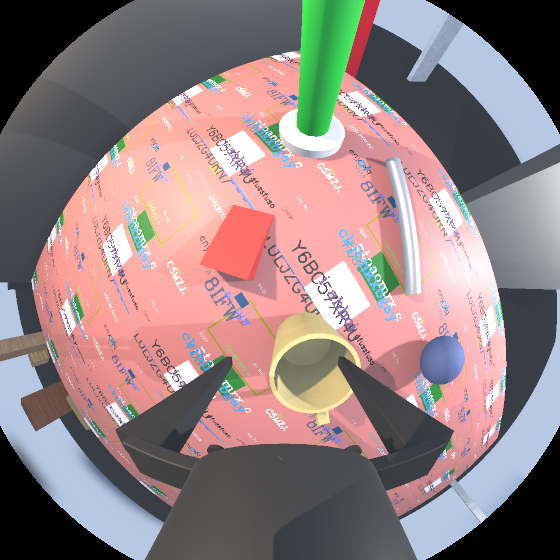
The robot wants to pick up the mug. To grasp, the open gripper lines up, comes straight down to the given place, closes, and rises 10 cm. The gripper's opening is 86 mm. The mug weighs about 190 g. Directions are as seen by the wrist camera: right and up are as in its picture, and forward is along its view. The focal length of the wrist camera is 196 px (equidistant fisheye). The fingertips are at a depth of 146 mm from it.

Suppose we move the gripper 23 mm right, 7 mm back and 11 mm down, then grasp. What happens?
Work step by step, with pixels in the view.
Open fingertips: (259, 377) and (365, 373)
Their height above the table: 82 mm
Way in: clear.
The fingers overlap it by 11 mm from their tips.
Width at the pads: 67 mm
Once gripped, the pads press on it about 10° from head-on.
Weight: about 190 g
Center of mass: (309, 358), 3 mm horizontally from the middle of where it's gripped
The pads can hold that.
Answer: It's held firmly, and lifts cleanly.
